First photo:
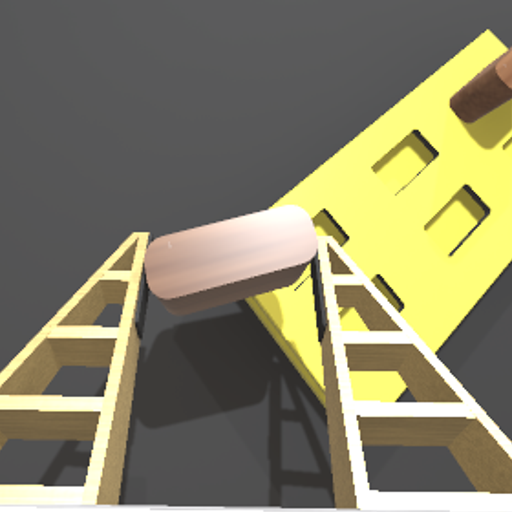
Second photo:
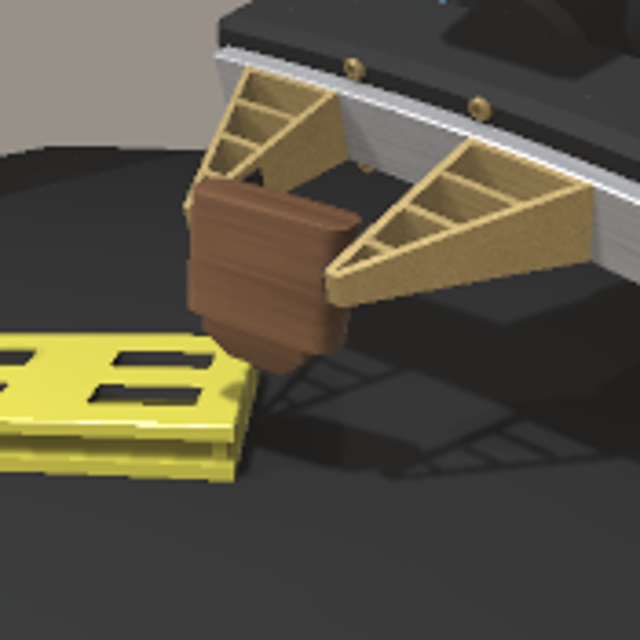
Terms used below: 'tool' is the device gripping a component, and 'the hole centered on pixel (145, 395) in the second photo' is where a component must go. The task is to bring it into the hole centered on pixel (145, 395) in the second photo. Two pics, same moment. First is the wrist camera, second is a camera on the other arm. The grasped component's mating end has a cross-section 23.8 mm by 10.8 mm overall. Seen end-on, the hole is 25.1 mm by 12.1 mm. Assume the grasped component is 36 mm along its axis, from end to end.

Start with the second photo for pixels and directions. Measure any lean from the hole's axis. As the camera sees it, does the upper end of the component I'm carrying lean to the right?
Yes
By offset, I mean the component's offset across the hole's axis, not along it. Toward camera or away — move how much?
11.8 mm away from the camera.
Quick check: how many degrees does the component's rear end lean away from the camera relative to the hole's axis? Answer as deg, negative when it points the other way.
-11
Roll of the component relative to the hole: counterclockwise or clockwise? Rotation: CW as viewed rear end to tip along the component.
Clockwise
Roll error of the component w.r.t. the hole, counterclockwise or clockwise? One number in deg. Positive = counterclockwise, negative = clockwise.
-25
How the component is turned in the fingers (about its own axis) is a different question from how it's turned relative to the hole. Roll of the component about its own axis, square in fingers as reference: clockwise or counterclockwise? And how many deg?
Counterclockwise, 15 deg
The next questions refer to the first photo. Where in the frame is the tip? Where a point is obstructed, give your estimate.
x=231, y=281
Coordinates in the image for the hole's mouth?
x=309, y=248
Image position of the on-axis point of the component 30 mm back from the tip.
x=232, y=255
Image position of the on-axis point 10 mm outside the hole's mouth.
x=321, y=242
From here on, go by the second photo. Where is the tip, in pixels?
x=261, y=359
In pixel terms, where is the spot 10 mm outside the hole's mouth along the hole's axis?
x=142, y=353
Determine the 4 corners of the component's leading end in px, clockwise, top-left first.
x=227, y=355, x=242, y=345, x=295, y=364, x=281, y=375
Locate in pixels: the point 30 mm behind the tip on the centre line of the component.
x=272, y=228
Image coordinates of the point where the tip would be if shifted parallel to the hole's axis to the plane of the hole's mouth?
x=261, y=412
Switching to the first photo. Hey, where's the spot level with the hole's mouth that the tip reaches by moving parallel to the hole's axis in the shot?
x=223, y=285
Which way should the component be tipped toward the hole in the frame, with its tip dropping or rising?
rising
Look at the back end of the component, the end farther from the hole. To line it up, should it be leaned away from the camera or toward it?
Away
